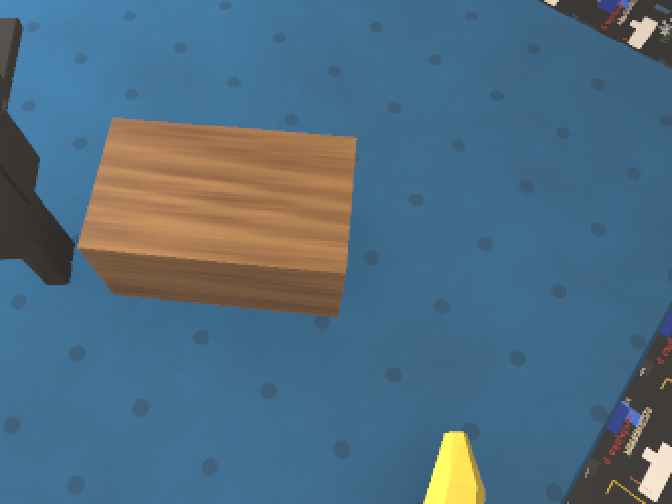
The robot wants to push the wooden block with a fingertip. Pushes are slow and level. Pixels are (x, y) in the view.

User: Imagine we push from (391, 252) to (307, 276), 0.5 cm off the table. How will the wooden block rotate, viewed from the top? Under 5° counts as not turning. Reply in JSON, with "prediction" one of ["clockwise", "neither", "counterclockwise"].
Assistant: {"prediction": "clockwise"}
